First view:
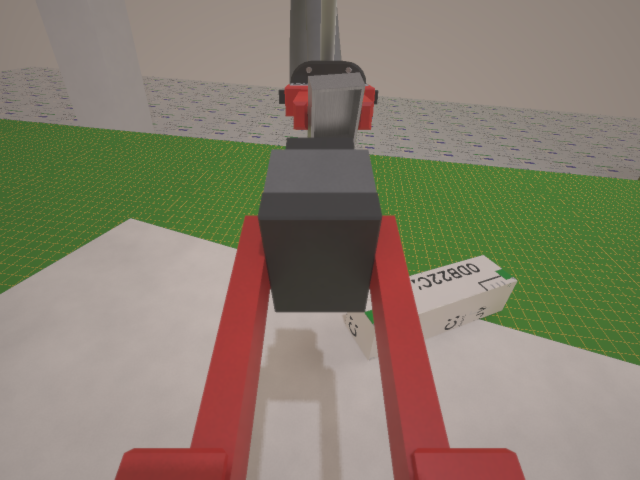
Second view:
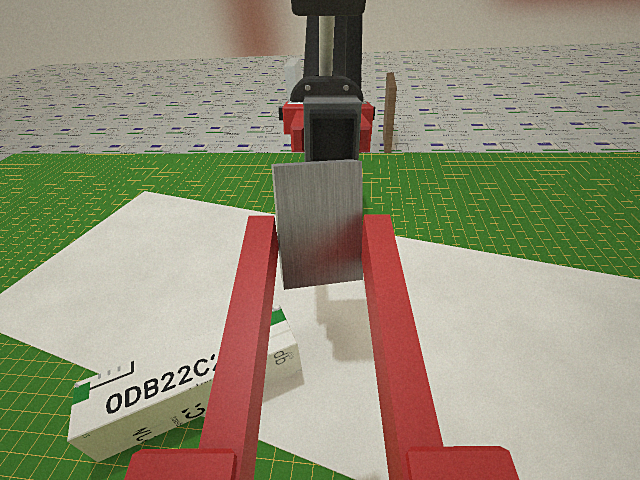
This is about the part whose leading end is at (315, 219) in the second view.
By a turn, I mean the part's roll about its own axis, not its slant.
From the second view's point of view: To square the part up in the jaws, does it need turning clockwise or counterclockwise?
Clockwise
